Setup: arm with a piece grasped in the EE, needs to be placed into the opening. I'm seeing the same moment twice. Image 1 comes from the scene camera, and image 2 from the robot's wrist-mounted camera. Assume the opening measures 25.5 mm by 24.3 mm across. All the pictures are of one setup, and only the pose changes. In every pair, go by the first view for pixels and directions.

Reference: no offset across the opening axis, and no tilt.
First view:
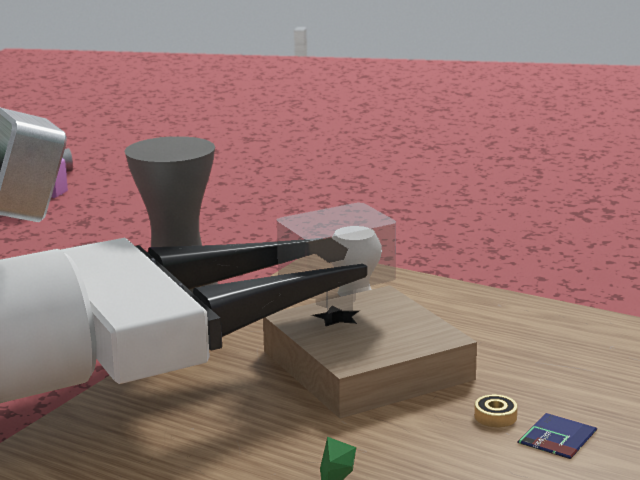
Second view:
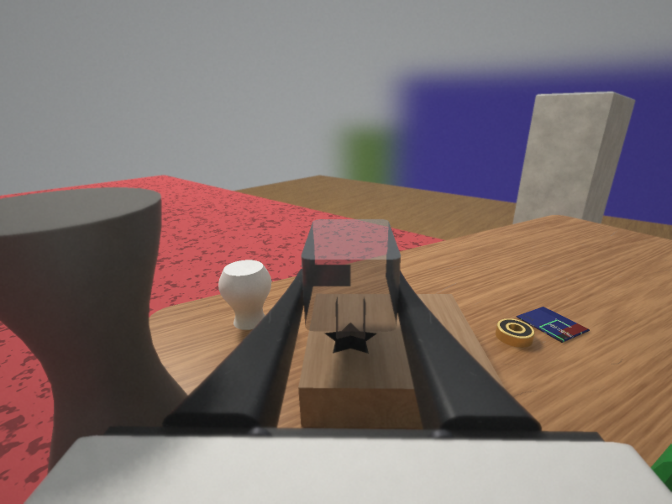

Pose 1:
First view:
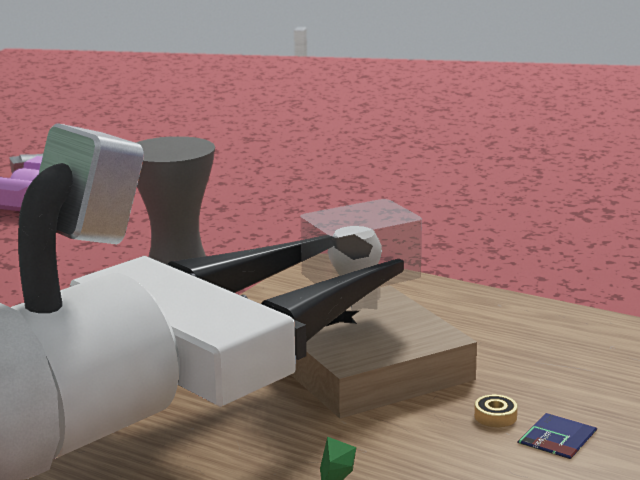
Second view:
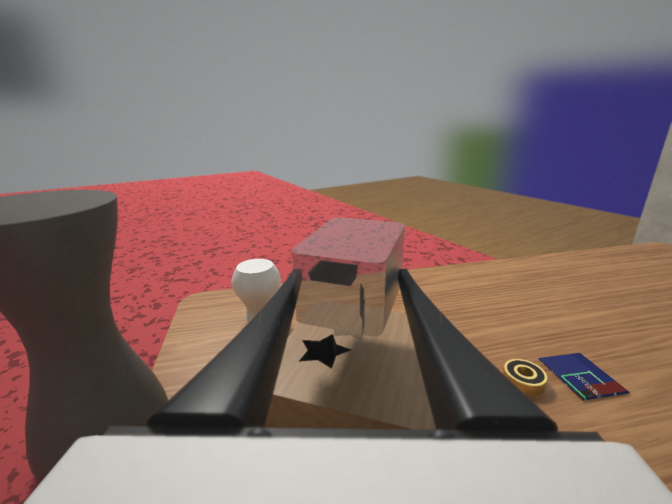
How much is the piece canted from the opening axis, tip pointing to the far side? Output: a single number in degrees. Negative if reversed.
0
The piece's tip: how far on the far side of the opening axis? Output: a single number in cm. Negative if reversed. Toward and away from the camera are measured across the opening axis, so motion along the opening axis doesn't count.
-0.8
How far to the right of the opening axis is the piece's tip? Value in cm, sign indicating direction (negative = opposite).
1.2
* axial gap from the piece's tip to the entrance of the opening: 1.0 cm

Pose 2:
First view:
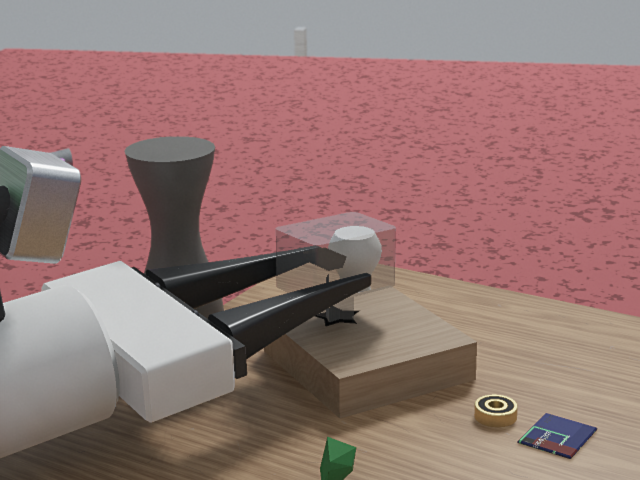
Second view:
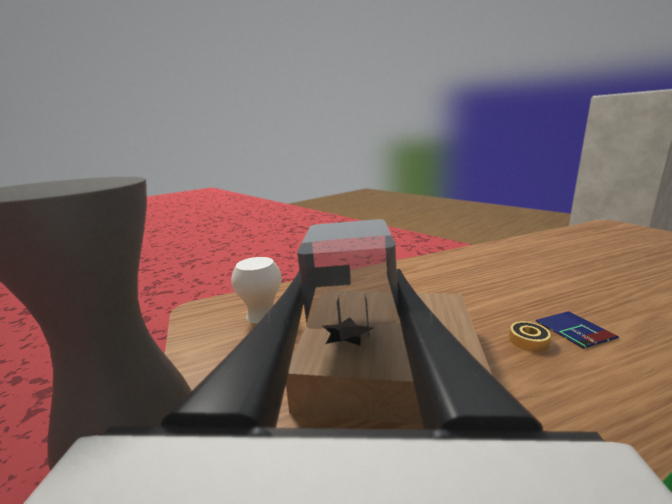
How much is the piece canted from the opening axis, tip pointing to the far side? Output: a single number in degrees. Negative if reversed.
-4
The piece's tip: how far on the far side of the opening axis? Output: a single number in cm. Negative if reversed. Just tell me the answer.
-0.6
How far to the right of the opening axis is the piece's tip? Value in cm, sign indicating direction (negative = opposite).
-0.1
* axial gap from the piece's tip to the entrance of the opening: 0.3 cm

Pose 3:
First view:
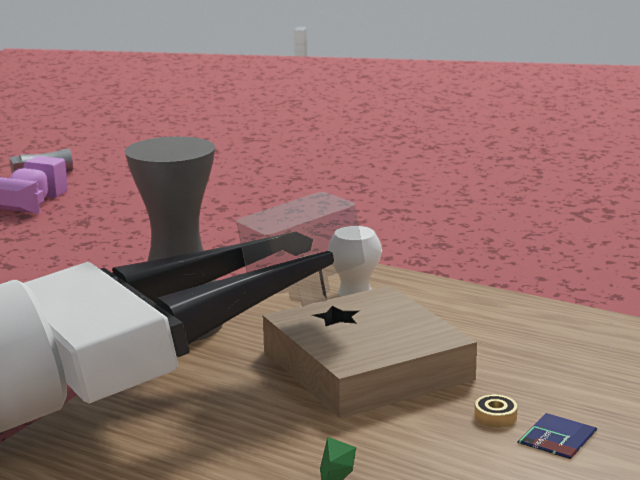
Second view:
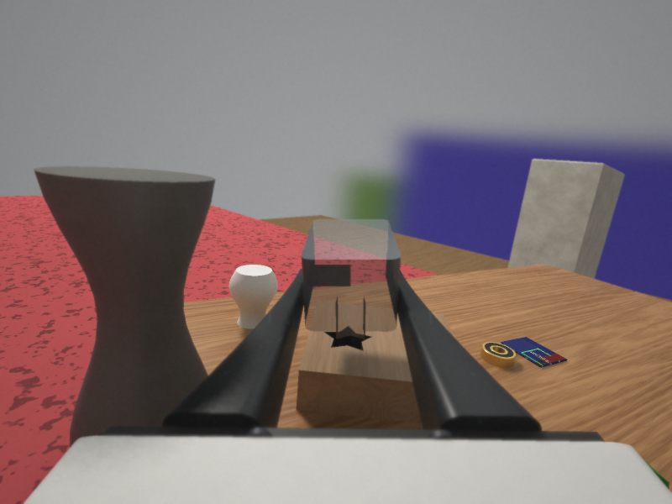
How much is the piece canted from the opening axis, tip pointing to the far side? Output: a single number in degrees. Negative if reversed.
-1
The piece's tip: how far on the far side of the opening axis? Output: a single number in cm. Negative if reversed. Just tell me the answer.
-0.7
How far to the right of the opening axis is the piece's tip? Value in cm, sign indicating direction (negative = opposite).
-1.2
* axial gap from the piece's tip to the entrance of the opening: 1.3 cm

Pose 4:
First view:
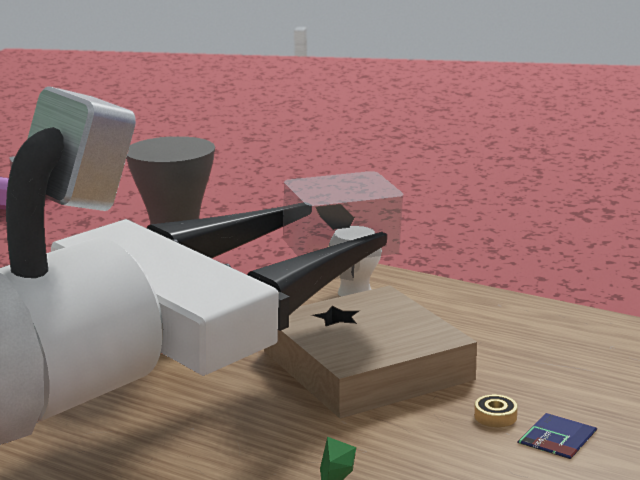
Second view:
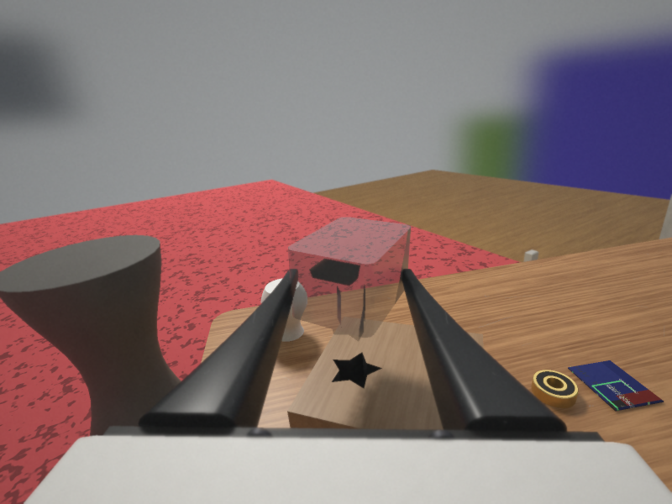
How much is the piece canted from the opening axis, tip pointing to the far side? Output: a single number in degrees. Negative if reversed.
2
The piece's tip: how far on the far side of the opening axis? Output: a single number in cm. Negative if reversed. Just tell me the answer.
0.0
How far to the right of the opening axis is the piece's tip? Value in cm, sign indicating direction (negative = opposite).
0.1
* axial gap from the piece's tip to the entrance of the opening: 2.3 cm
